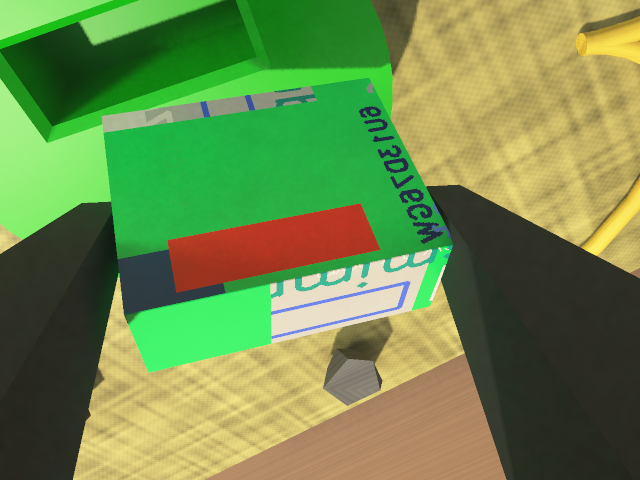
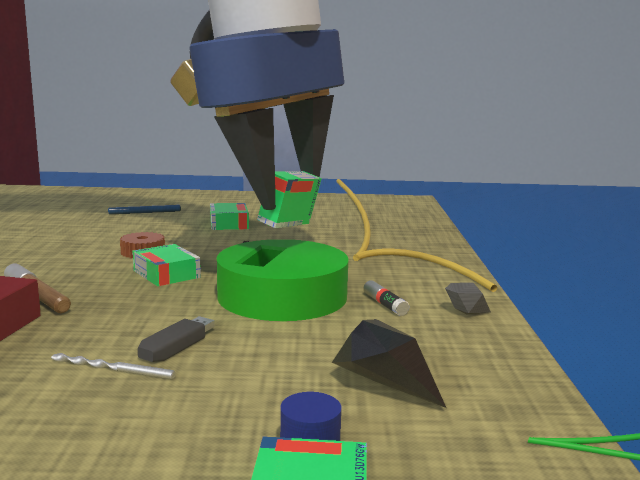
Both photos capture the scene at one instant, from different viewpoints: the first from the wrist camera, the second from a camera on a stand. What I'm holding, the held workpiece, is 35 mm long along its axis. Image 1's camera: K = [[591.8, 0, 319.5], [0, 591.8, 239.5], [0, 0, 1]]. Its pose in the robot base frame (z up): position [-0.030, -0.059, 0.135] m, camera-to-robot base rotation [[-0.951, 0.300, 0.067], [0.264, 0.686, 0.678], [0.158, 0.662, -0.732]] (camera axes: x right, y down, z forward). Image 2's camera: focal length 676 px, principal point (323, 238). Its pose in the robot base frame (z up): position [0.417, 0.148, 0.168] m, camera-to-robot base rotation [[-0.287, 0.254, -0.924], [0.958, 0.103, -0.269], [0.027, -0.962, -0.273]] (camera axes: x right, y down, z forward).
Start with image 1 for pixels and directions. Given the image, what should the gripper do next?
Swing the held workpiece's back end 9° left and 11° closer to the camera, pivoting on its leading end. Twist it 16° counterclockwise, as seen from its back end. Move the held workpiece 19.2 mm left and 1.8 mm closer to the camera. Then push it straight in.
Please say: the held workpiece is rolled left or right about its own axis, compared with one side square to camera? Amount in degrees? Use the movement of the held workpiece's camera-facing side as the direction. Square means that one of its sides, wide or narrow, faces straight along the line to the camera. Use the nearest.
10° right
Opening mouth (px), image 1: (132, 58)
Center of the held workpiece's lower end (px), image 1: (243, 133)
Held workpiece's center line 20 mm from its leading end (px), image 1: (272, 226)
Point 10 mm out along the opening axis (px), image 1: (127, 83)
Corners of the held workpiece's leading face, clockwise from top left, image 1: (101, 115), (368, 77), (358, 147), (124, 187)
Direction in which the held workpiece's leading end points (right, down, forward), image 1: [-0.28, -0.78, 0.56]
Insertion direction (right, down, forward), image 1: [-0.16, -0.66, 0.73]
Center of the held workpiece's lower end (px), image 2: (283, 221)
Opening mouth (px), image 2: (261, 255)
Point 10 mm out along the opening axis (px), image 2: (261, 241)
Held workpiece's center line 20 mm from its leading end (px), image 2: (291, 195)
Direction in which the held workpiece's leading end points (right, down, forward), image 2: [-0.27, 0.93, 0.26]
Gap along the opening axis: 20.8 mm
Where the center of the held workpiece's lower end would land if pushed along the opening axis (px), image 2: (283, 250)
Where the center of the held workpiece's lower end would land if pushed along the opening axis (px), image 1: (237, 75)
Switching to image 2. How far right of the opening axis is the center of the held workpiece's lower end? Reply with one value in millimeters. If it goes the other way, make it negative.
15.0
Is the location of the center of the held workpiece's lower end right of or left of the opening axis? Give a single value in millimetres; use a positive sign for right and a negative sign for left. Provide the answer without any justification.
15.0
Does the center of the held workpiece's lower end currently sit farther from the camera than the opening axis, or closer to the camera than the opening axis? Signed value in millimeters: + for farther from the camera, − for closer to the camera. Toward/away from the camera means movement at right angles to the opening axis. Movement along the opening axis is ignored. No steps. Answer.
12.1
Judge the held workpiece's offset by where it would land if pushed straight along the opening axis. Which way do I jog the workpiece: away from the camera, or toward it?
toward
